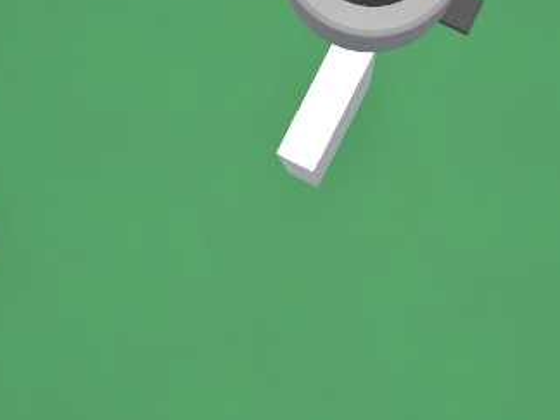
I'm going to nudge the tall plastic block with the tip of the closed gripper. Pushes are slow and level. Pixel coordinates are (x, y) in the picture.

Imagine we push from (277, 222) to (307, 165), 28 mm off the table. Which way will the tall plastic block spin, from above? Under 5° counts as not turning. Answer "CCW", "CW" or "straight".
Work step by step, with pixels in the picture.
In the picture, it goes mostly up.
The center of mass is at (328, 115). Projected to the push's height, it's at (328, 122).
The push's line passes through the center of mass.
Pushing up, through the center of mass, slides it with almost no turn.
Answer: straight
